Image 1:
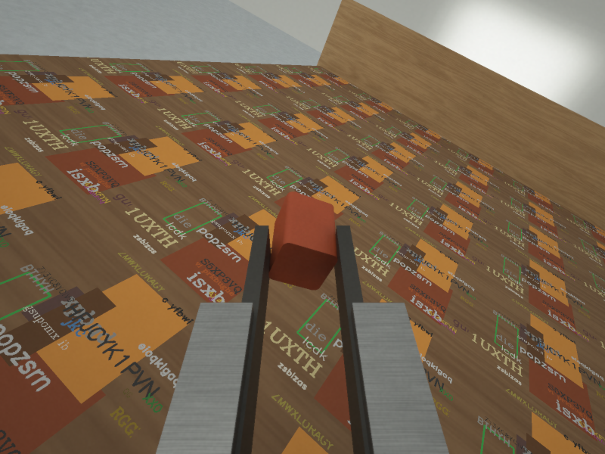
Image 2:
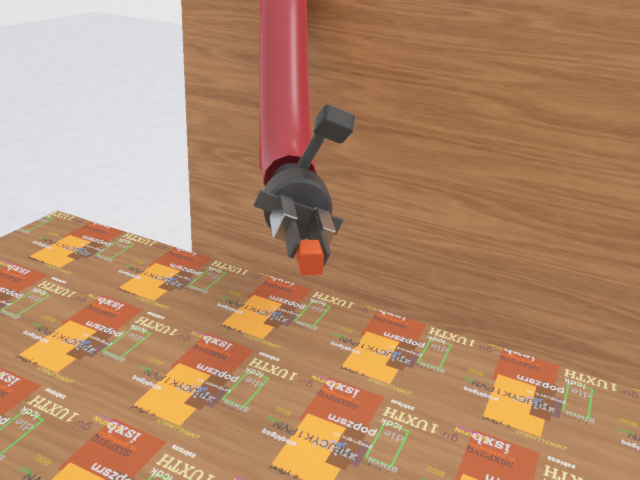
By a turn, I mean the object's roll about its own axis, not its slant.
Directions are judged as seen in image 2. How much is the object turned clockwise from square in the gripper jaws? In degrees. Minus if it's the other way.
-21

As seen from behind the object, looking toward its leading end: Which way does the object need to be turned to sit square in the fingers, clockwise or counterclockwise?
counterclockwise

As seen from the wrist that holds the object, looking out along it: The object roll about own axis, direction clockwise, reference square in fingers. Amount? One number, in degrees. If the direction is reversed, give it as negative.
21

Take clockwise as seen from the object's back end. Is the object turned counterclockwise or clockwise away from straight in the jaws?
clockwise
